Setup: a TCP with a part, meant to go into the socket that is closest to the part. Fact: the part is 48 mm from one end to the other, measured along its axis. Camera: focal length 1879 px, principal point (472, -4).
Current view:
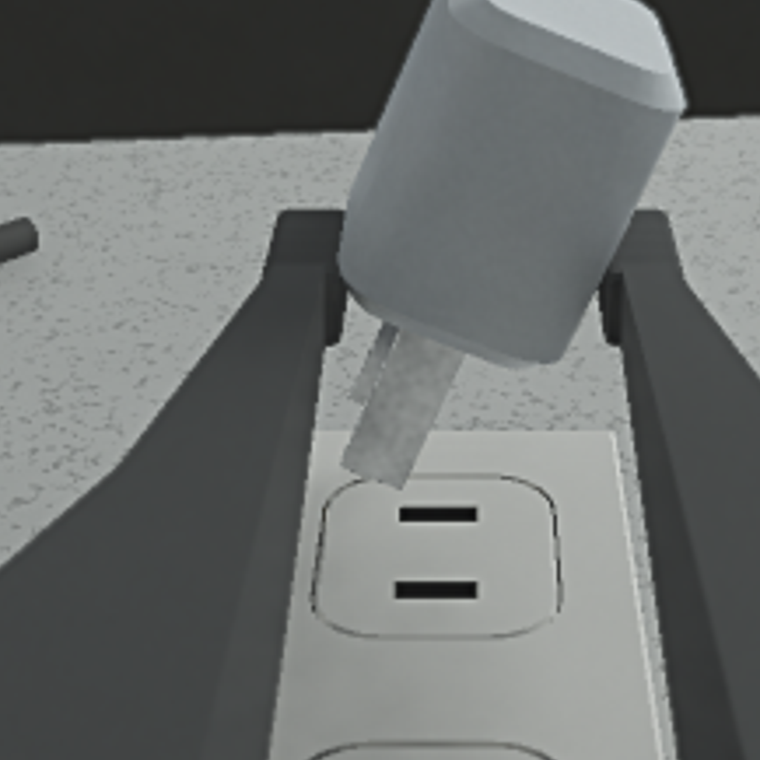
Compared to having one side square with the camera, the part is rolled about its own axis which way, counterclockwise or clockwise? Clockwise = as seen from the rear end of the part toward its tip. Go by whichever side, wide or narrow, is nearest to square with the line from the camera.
counterclockwise
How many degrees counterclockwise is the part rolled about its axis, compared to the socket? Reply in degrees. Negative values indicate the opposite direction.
0
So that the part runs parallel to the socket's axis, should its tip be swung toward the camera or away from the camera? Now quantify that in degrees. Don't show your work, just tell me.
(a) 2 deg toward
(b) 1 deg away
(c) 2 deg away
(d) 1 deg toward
a
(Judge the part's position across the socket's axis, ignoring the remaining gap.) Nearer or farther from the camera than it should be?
farther
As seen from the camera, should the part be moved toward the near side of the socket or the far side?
near
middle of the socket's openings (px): (437, 550)
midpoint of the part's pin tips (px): (373, 442)
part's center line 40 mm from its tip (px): (539, 81)
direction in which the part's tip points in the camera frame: [-0.39, 0.88, 0.26]
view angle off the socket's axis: 58 deg
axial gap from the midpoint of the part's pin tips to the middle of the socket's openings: 5.3 mm
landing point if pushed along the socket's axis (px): (374, 491)
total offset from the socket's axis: 12.3 mm
